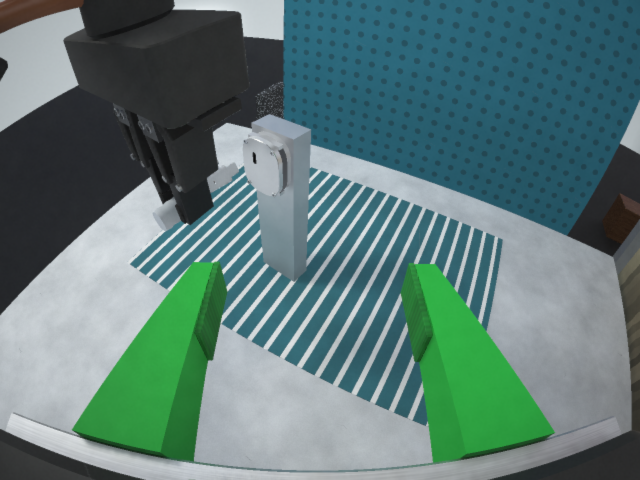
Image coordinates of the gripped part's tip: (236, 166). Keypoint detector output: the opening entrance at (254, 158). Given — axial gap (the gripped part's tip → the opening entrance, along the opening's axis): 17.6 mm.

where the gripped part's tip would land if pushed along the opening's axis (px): (252, 157)
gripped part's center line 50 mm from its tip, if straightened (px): (184, 199)
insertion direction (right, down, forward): [0.60, -0.55, 0.58]
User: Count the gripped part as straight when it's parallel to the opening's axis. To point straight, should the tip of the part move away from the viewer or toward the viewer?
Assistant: away
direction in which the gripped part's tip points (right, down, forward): [0.59, -0.59, 0.54]
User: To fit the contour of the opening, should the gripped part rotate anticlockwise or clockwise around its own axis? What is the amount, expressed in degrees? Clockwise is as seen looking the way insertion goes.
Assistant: Unclear from this view: somewhere between 33° clockwise and 3° anticlockwise. I'd look again from closer, or from another side.
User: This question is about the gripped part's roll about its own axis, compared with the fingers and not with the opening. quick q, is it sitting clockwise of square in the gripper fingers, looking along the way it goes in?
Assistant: no
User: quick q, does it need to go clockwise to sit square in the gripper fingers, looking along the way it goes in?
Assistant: yes
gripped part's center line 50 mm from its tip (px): (185, 202)
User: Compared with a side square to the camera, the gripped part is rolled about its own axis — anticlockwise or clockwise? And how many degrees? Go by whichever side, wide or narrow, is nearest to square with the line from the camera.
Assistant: Hard to tell from this view: somewhere between 30° clockwise and 5° anticlockwise. I'd look again from closer, or from another side.
